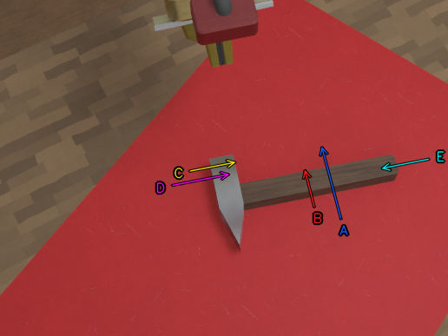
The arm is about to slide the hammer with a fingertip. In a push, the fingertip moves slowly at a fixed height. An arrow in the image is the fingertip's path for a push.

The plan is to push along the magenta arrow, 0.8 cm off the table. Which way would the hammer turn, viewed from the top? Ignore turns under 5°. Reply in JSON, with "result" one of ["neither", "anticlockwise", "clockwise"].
{"result": "clockwise"}
